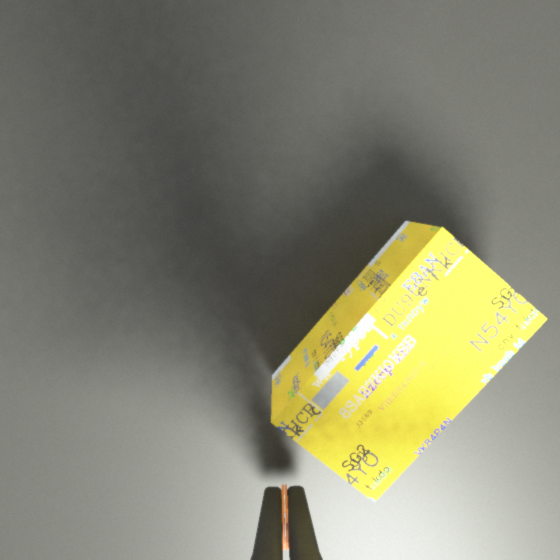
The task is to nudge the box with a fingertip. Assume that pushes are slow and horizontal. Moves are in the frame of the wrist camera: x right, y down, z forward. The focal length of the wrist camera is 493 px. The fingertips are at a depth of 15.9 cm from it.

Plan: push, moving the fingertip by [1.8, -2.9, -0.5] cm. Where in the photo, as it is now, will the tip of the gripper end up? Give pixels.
[343, 410]

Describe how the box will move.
It slides along with almost no turn.

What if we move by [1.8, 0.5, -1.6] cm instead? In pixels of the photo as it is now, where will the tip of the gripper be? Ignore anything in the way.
[347, 538]
